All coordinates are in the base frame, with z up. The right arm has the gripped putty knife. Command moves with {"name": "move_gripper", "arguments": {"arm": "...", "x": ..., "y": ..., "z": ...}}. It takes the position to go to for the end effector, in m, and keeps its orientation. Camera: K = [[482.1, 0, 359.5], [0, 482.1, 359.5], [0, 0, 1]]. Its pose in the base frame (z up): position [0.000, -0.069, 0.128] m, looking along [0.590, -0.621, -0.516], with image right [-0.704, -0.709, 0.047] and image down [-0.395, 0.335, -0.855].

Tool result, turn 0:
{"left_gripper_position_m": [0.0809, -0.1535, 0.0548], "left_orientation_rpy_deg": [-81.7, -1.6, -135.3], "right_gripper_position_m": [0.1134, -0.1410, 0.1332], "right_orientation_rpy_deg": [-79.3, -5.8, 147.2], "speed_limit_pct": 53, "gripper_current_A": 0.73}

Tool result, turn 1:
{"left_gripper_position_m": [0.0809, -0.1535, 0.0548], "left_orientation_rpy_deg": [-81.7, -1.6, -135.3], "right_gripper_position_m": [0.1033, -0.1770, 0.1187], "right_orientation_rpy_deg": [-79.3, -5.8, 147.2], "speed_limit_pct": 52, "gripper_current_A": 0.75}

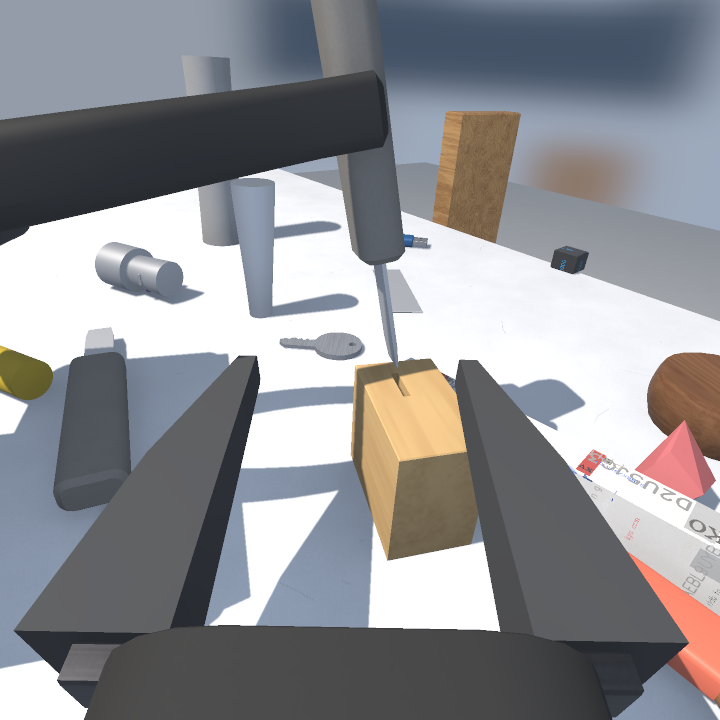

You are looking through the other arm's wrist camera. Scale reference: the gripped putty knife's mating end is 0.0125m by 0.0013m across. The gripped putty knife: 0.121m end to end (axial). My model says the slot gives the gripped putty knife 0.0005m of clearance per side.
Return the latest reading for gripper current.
0.75 A
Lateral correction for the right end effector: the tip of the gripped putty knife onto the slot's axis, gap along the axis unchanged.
{"name": "move_gripper", "arguments": {"arm": "right", "x": 0.0927, "y": -0.1686, "z": 0.1187}}
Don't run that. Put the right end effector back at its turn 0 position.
{"name": "move_gripper", "arguments": {"arm": "right", "x": 0.1134, "y": -0.1410, "z": 0.1332}}
